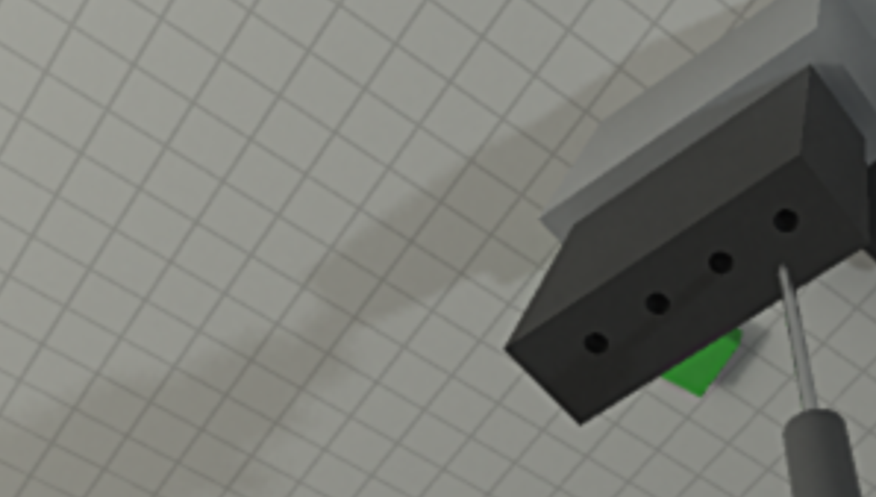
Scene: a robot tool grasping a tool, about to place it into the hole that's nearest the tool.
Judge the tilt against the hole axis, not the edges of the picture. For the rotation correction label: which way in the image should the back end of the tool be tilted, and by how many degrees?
Left, 10.7°
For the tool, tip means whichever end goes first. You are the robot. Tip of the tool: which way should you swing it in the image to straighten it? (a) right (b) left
a
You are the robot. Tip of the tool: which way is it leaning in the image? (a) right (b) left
b
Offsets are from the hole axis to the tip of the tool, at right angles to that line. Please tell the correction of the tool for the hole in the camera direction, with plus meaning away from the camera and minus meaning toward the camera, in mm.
-1.9 mm
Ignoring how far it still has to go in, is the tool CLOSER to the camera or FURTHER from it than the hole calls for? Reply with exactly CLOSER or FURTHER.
FURTHER
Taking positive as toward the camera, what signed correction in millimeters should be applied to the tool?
+1.9 mm
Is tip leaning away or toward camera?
toward
